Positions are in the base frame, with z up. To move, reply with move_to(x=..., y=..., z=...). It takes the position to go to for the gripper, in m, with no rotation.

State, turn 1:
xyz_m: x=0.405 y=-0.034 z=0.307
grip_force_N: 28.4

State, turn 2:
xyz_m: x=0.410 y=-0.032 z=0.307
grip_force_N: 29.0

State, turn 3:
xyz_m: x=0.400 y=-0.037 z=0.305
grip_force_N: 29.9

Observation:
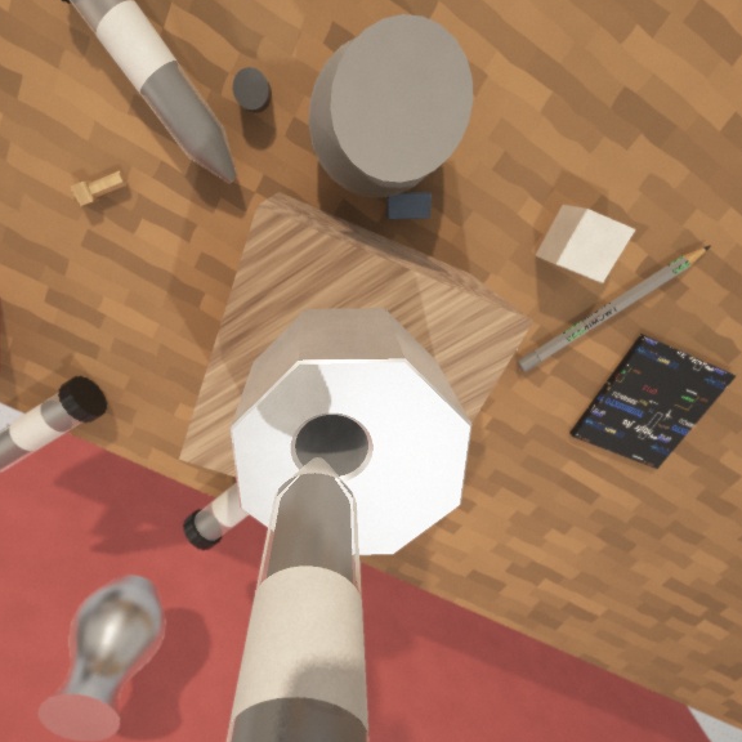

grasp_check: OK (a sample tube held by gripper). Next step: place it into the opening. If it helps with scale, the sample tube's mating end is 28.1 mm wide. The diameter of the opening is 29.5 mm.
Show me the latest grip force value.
29.9 N
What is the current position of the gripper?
x=0.400 y=-0.037 z=0.305
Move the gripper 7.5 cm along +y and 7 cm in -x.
move_to(x=0.330, y=0.038, z=0.305)
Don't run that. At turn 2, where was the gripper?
x=0.410 y=-0.032 z=0.307
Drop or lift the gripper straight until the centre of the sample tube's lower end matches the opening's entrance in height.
move_to(x=0.400, y=-0.037, z=0.295)
